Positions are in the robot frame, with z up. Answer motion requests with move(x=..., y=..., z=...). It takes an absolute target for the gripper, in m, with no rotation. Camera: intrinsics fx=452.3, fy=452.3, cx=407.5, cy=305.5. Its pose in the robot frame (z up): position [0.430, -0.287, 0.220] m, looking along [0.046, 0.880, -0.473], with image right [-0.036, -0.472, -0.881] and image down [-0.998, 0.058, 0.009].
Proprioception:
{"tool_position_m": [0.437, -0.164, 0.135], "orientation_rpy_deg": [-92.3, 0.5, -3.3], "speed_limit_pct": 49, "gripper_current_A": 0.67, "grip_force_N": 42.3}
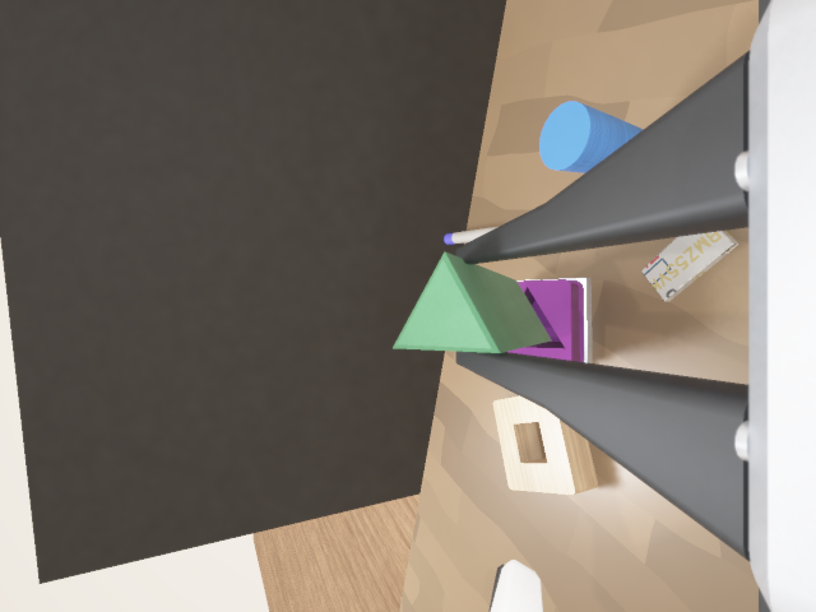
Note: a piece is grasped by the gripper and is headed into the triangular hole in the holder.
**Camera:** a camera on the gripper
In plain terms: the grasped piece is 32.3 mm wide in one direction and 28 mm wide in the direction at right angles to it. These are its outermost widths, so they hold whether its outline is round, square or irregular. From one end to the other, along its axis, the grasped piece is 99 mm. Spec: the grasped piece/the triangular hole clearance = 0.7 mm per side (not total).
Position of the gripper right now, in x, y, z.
[0.437, -0.164, 0.135]
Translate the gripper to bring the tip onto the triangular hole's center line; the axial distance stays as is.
move(x=0.433, y=-0.166, z=0.133)
